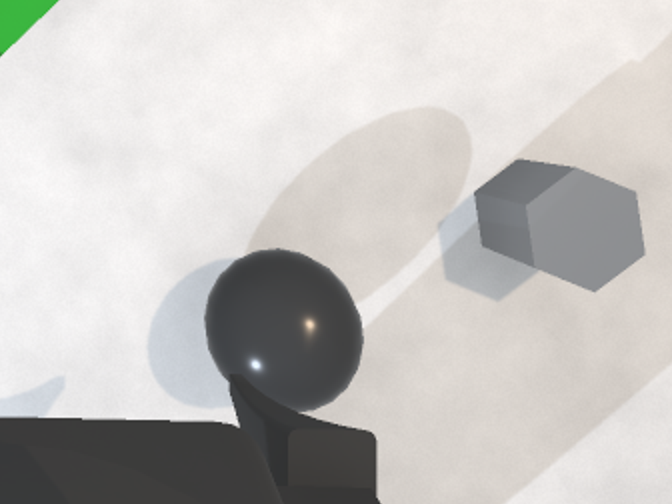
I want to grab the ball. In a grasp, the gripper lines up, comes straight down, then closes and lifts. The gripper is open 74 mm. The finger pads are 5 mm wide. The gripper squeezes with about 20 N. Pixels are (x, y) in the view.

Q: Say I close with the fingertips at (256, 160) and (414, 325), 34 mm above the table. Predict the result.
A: The fingers miss it, and close on air.
